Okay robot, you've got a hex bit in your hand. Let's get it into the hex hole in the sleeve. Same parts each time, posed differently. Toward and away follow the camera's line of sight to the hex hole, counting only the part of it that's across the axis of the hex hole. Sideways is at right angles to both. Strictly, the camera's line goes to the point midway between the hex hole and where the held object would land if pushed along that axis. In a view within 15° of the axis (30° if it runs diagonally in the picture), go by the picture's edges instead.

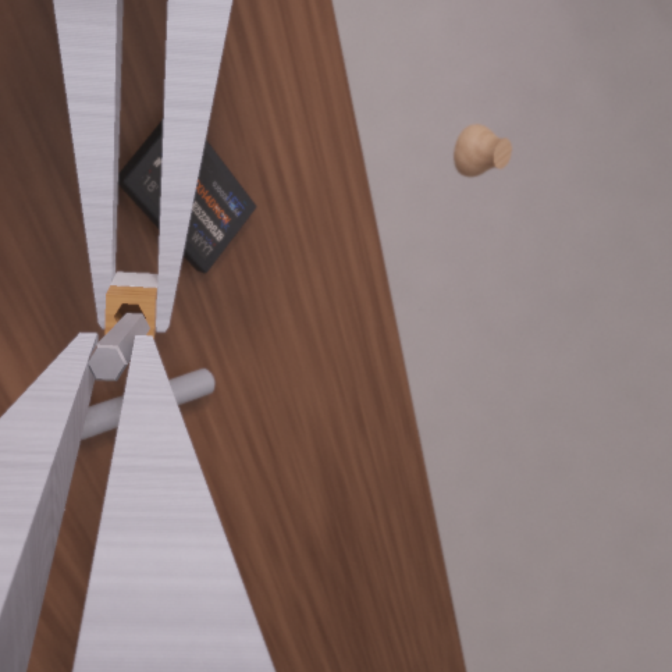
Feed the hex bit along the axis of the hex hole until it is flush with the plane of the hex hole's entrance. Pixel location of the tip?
x=137, y=317

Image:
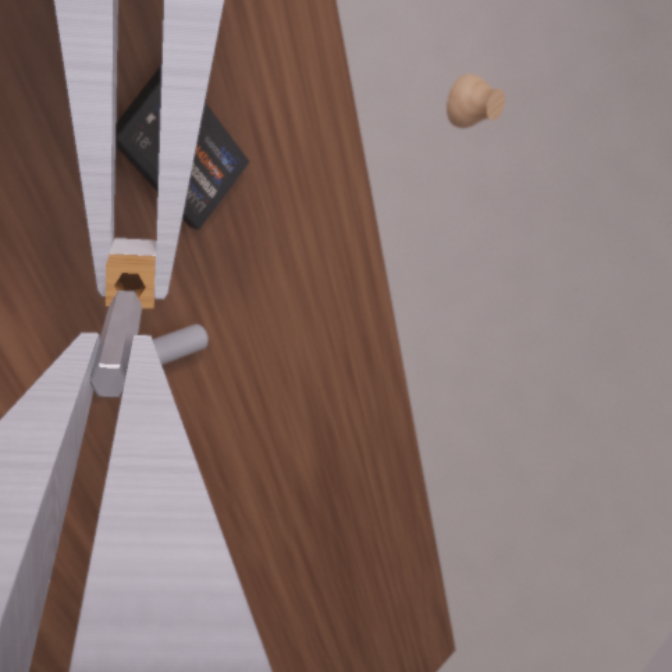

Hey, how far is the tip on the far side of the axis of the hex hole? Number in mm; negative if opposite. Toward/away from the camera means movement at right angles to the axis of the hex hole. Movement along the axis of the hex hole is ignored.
0

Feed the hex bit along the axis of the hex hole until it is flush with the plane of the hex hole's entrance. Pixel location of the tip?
x=129, y=286

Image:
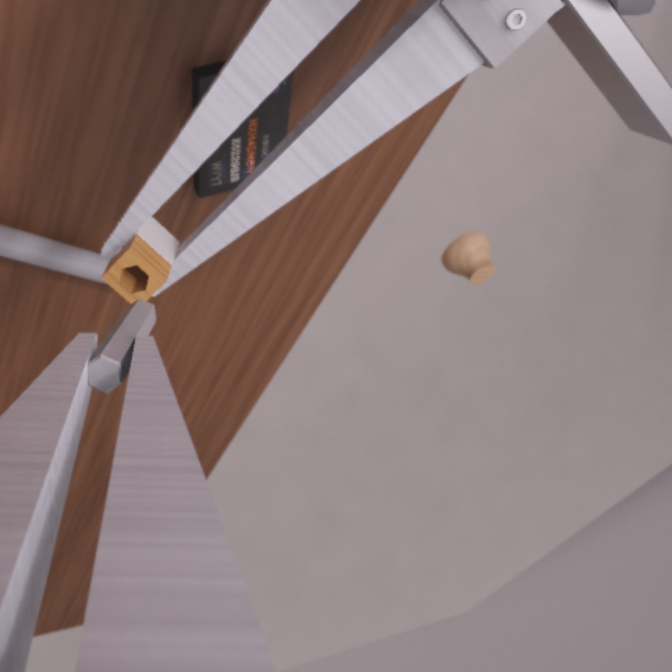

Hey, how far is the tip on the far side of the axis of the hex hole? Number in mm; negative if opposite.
2

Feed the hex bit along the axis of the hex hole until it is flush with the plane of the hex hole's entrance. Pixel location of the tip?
x=149, y=293

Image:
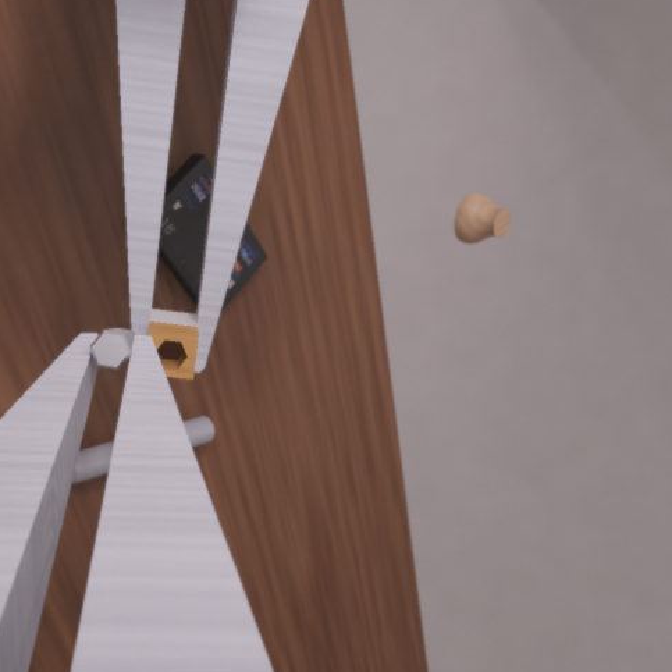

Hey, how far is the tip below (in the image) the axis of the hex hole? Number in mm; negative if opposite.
-3

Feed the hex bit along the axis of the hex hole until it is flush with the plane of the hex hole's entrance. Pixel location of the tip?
x=123, y=342

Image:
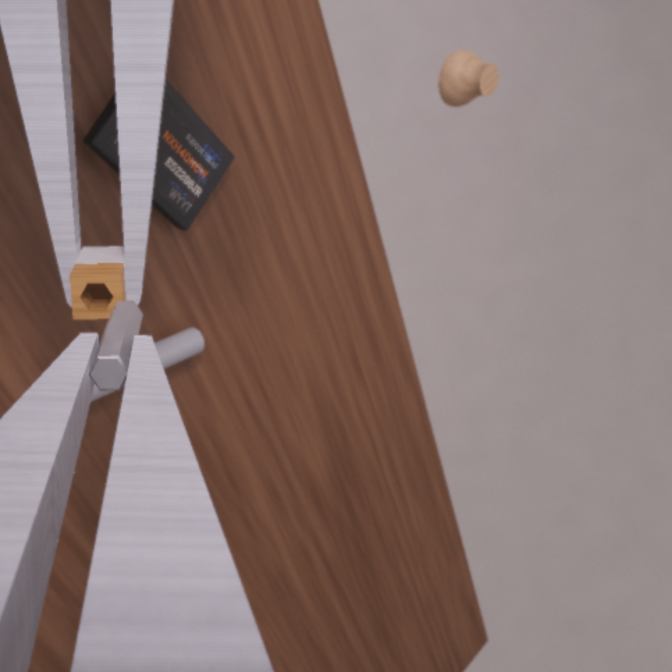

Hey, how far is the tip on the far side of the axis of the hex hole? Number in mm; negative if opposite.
1

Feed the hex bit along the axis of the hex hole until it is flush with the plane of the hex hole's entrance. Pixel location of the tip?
x=128, y=308

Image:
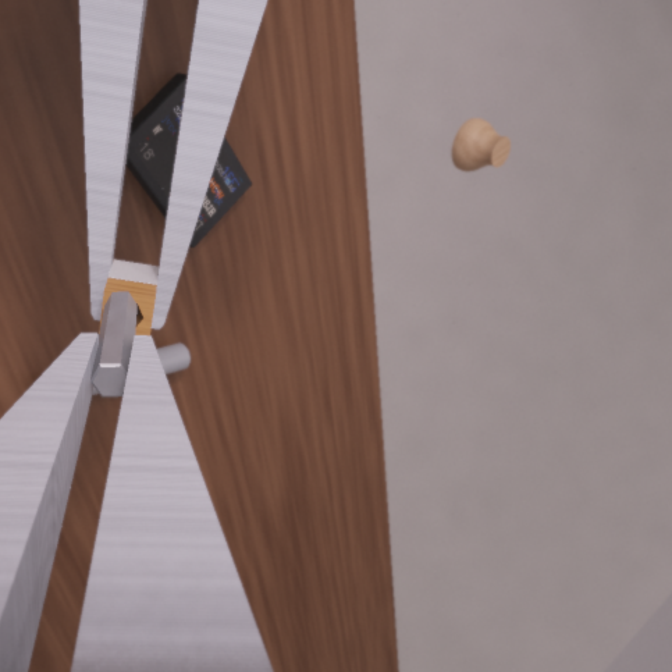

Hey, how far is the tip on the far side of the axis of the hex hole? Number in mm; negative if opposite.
-2

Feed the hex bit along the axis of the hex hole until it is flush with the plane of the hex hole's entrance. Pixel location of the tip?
x=121, y=303
